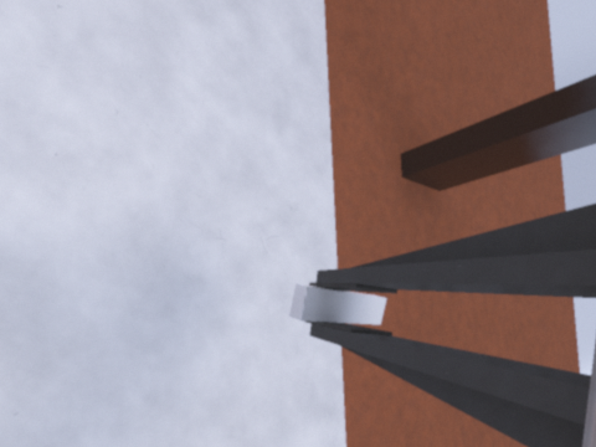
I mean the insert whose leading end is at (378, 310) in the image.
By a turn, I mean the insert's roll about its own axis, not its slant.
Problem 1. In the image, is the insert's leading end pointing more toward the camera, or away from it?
Away
